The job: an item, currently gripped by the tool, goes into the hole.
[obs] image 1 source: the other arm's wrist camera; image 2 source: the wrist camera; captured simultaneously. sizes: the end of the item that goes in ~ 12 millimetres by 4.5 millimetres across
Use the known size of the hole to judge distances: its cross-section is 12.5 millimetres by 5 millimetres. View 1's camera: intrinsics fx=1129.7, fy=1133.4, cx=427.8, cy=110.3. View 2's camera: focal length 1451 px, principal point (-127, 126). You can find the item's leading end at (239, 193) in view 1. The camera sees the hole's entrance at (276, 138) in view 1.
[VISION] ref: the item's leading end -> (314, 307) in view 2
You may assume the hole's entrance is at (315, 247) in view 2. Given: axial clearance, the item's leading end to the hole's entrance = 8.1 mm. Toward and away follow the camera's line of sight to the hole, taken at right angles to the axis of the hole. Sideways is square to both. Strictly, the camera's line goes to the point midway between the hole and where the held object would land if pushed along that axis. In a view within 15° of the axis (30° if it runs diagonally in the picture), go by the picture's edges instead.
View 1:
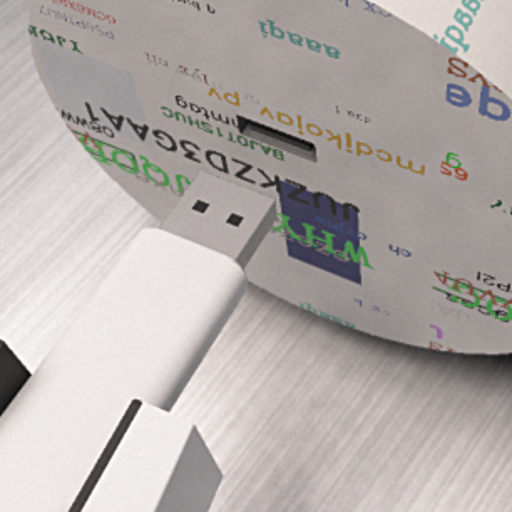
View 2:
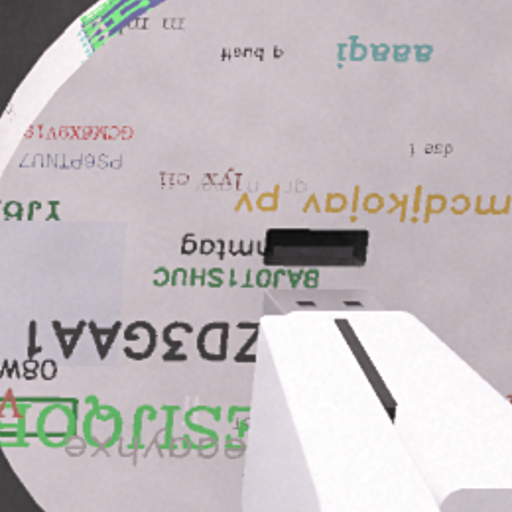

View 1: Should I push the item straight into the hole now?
Not yet. Tilt the item's tail end 3 degrees to the right and 7 degrees further from the camera, pivoting on its tip. Shift the item 4.5 mm nearer to the camera. Then guide it straight in.

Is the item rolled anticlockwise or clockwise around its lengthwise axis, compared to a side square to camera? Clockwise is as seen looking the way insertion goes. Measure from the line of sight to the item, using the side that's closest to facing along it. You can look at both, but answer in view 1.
Anticlockwise

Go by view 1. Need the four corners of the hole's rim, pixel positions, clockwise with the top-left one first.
(235, 113), (315, 143), (317, 163), (239, 133)

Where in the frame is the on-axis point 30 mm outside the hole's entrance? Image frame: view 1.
(167, 318)

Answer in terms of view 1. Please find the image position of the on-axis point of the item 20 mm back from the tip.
(163, 303)

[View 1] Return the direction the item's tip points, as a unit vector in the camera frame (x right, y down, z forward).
[0.38, -0.66, 0.65]

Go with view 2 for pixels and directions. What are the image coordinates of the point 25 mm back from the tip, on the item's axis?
(385, 385)

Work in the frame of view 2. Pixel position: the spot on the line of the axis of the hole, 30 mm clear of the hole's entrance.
(397, 365)

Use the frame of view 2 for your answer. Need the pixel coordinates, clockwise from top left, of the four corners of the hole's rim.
(266, 228), (369, 229), (365, 267), (262, 266)

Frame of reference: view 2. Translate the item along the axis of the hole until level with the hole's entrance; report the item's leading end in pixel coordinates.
(295, 277)

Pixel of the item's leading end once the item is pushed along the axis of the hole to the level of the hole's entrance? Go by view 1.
(266, 149)

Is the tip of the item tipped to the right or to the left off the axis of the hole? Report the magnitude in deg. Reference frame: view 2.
0 degrees
